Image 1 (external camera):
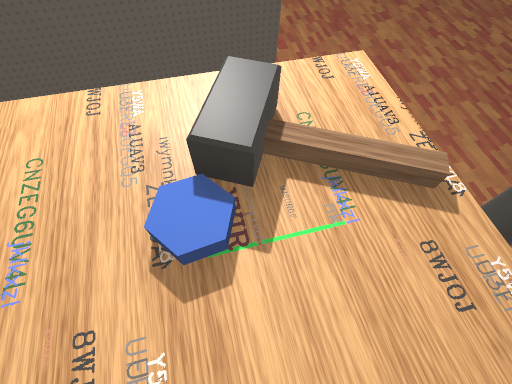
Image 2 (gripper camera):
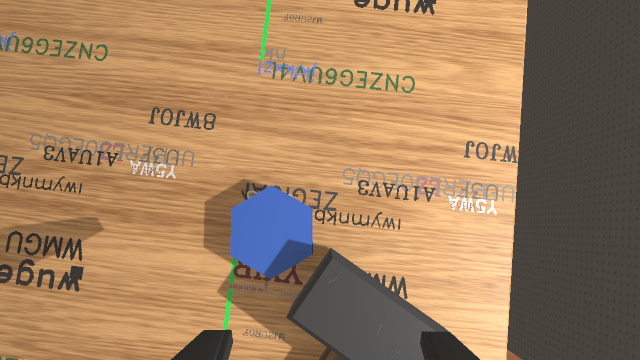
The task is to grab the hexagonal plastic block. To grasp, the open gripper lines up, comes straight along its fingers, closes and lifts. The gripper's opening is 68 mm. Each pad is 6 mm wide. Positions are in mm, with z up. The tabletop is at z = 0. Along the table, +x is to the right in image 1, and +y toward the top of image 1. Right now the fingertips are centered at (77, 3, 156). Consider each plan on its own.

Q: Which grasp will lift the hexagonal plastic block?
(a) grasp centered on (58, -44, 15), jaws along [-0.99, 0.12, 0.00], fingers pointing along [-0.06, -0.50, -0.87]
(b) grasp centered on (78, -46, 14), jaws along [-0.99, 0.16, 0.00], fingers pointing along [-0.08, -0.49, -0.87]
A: (a)

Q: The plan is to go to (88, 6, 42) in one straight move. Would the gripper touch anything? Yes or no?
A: Yes

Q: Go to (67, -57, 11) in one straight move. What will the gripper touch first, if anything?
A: The mallet

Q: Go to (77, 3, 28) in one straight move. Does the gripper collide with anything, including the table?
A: Yes
